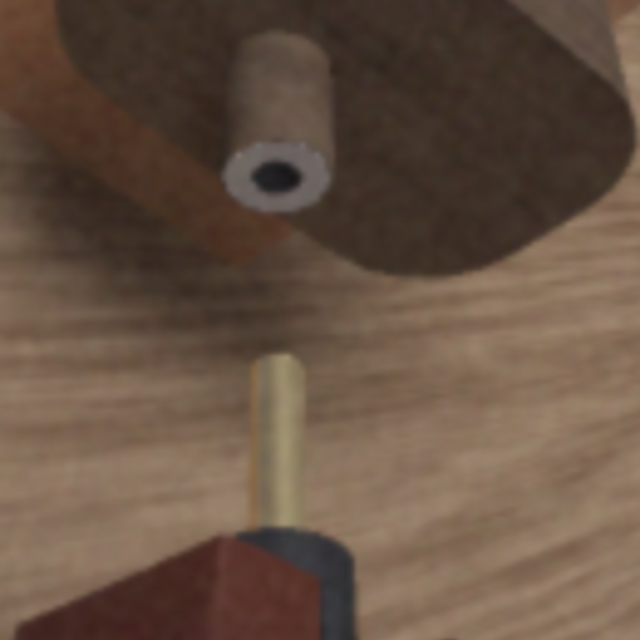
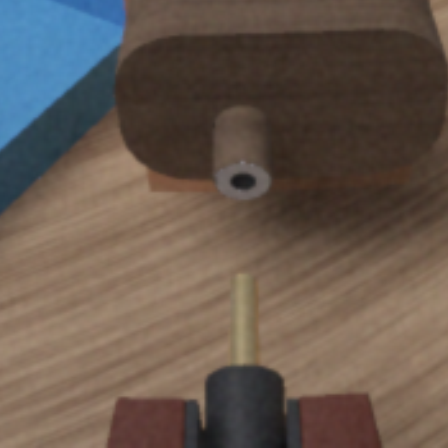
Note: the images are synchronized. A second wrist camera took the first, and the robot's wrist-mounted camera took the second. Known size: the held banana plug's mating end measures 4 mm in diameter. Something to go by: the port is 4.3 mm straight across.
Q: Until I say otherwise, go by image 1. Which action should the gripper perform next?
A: It's lined up and straight, so guide it straight in.

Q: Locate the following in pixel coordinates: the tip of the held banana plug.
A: (277, 364)

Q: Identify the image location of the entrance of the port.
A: (276, 177)

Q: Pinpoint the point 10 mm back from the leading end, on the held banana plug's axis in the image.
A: (277, 471)

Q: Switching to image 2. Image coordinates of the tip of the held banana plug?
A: (243, 278)

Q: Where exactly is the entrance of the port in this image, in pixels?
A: (243, 181)

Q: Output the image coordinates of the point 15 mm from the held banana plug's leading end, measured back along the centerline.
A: (244, 364)

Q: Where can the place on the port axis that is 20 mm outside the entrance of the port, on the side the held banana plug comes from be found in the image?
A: (244, 279)

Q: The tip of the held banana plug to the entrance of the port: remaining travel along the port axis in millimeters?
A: 20 mm

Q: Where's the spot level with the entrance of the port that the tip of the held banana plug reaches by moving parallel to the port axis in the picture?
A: (243, 181)

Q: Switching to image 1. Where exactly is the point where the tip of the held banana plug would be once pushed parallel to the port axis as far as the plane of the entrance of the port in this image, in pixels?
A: (276, 177)

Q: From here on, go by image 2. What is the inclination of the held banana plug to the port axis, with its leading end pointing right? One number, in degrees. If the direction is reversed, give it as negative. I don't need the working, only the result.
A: 0
